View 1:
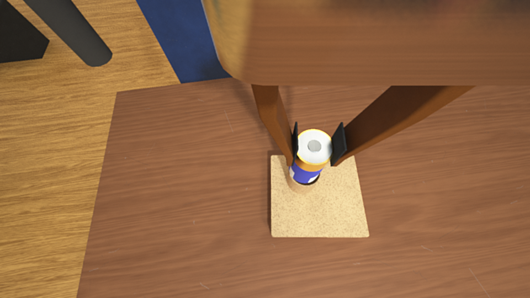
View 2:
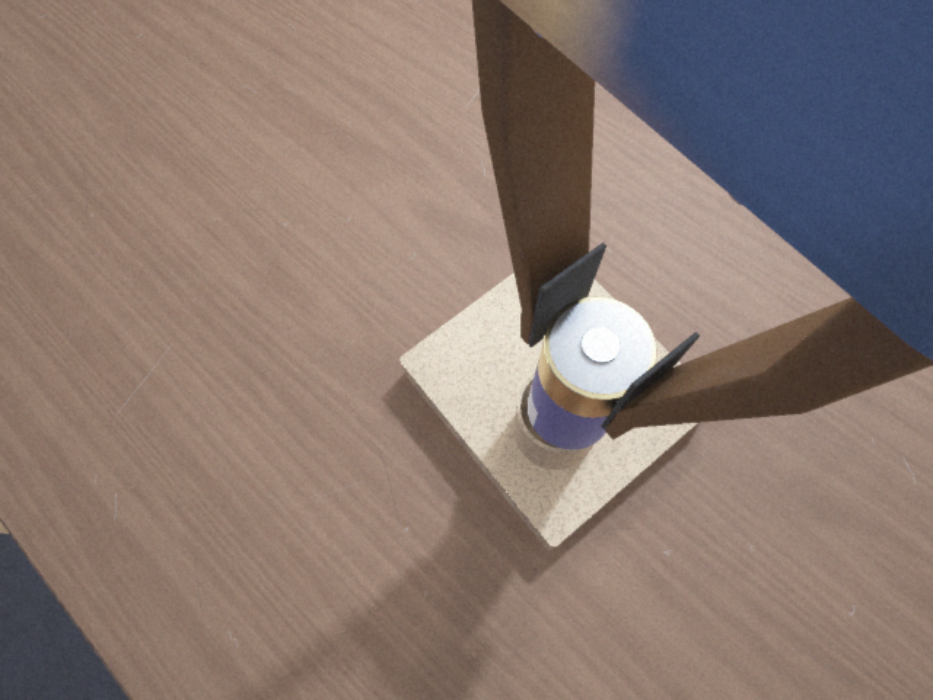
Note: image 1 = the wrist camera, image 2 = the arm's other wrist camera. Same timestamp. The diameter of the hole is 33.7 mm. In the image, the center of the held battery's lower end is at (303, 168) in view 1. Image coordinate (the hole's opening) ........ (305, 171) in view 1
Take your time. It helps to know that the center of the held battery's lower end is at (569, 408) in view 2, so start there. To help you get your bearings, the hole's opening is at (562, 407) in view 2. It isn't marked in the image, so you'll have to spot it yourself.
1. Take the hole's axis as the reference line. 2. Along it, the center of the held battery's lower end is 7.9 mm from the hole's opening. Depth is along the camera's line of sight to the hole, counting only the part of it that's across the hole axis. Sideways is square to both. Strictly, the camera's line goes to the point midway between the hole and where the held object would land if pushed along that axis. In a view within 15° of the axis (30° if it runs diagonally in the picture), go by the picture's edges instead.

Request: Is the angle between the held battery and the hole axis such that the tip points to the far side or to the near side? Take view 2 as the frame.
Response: Near side
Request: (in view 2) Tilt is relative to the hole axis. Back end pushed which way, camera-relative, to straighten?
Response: Toward the camera.
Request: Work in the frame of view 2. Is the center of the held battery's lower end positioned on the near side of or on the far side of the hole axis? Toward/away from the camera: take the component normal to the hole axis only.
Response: Near side
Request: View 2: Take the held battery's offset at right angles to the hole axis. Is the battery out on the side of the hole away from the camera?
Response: No
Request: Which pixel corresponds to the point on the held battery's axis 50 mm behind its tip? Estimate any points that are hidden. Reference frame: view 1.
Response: (312, 151)
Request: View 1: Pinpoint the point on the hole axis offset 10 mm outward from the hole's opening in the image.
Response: (306, 168)
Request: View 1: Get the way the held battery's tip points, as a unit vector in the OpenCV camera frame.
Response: [0.02, 0.39, 0.92]
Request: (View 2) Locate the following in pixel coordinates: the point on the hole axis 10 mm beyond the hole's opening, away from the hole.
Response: (565, 400)
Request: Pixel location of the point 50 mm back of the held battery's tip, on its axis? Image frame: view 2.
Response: (593, 359)
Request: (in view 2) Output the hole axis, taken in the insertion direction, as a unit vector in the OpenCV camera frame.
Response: [0.05, 0.37, 0.93]
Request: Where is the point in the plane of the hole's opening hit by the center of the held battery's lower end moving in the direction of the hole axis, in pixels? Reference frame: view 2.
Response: (567, 413)
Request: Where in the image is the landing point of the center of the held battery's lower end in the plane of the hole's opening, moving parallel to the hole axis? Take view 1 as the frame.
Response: (302, 170)
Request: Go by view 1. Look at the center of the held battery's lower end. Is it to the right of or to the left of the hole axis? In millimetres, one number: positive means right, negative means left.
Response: -3
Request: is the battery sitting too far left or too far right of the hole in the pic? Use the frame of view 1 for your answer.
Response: too far left
